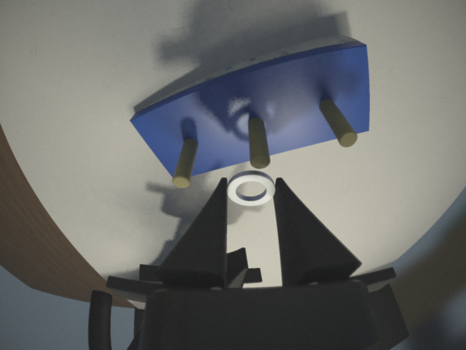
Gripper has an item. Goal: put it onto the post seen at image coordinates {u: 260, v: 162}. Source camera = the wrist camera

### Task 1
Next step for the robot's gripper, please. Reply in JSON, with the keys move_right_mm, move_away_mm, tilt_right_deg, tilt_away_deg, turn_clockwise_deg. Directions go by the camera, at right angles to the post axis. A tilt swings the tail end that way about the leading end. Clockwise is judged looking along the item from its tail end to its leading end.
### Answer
{"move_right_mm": 6.5, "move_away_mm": -19.7, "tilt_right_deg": 0, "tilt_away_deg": 0, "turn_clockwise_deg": 0}
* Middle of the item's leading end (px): (250, 186)
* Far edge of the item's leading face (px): (252, 201)
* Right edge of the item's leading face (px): (274, 185)
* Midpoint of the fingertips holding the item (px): (251, 187)
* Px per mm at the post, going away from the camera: 1.3
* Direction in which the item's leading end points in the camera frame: [0.02, -0.71, 0.70]
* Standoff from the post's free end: 0 mm
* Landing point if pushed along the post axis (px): (250, 186)
